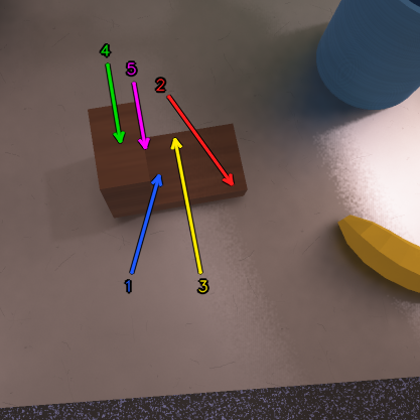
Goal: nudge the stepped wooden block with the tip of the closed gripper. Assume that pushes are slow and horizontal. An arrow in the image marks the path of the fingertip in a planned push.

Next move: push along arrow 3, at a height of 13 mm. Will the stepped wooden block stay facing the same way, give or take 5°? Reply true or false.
false
